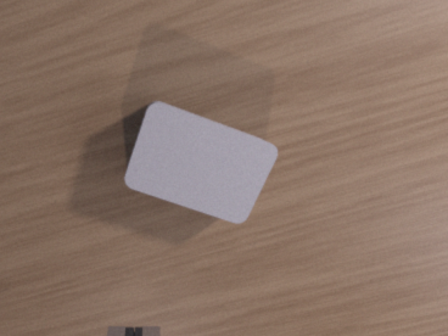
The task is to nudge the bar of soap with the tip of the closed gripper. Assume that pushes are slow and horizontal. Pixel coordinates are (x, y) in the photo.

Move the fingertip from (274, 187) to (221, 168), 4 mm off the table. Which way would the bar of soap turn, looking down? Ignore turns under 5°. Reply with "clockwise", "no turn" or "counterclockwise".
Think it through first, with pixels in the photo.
In the photo, it goes mostly left.
The center of mass is at (197, 162).
The push's line passes through the center of mass.
Pushing left, through the center of mass, slides it with almost no turn.
Answer: no turn
